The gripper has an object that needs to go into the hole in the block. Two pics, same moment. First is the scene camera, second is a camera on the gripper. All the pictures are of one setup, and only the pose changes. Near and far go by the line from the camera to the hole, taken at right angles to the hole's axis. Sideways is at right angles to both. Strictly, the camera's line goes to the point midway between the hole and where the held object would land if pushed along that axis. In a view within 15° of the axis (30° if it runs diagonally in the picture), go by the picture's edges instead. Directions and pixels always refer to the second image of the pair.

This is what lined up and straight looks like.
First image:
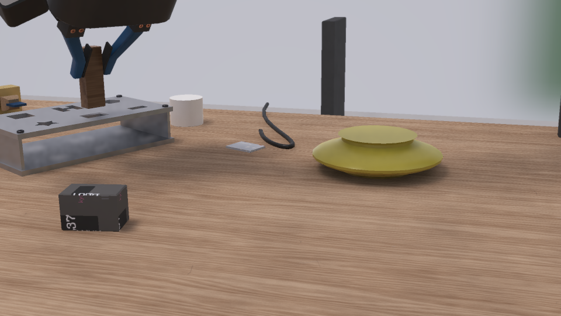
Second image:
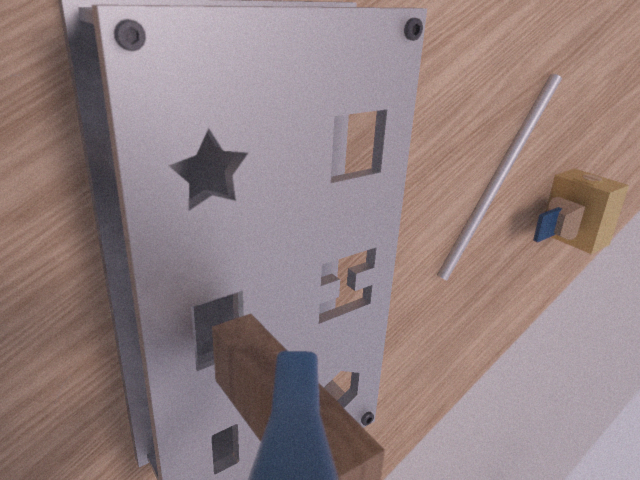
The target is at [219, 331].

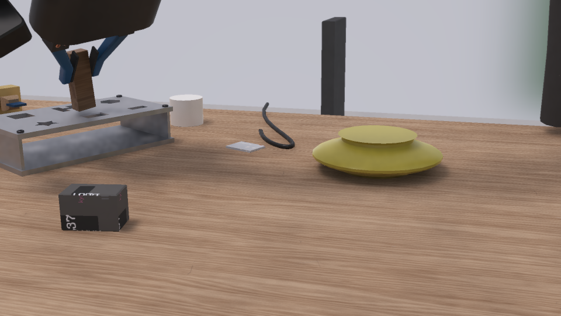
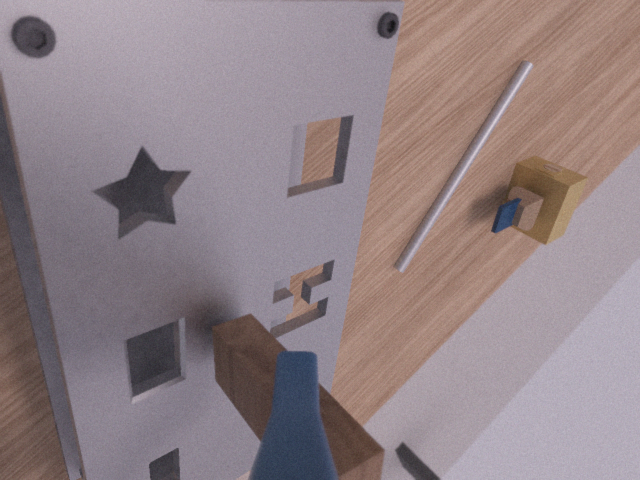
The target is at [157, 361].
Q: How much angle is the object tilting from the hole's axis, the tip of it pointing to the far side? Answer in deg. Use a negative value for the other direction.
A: 8

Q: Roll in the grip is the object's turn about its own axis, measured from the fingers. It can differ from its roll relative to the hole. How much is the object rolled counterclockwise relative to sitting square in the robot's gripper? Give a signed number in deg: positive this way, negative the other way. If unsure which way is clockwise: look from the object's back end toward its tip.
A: 0
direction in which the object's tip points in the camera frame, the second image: [-0.57, -0.39, 0.72]
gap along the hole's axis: 3.8 mm

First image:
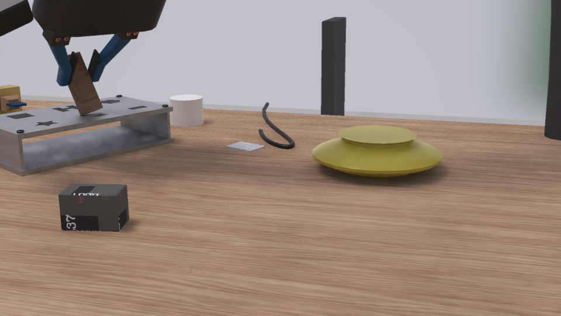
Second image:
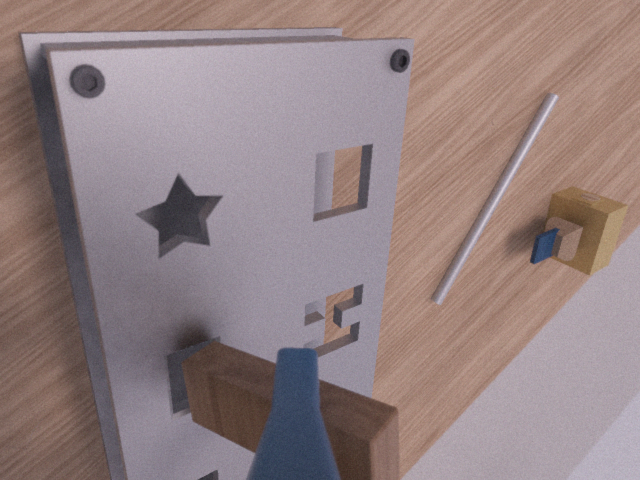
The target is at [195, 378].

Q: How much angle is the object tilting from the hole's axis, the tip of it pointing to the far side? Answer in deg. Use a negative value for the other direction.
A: 1

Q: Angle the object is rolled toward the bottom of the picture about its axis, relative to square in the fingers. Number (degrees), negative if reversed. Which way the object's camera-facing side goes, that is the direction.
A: -2
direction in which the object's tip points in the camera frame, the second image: [-0.81, -0.14, 0.57]
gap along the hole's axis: 3.4 mm

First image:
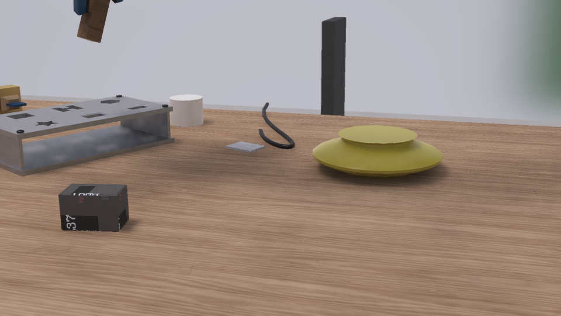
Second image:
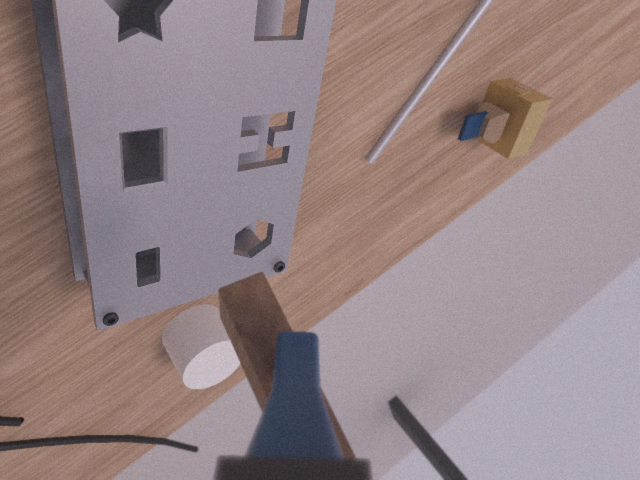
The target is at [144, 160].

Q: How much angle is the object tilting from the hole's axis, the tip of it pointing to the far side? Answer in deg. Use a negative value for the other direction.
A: -16

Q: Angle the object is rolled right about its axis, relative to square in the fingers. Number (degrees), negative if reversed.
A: -13
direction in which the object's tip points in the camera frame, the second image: [-0.45, -0.81, 0.38]
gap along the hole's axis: 72.0 mm
